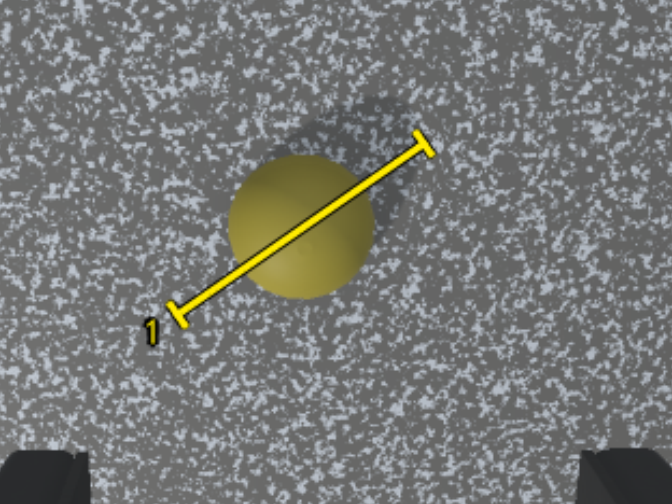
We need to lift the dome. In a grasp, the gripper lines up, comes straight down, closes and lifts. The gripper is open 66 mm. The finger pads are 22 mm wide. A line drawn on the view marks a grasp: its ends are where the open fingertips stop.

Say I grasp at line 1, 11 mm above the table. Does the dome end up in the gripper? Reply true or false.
false
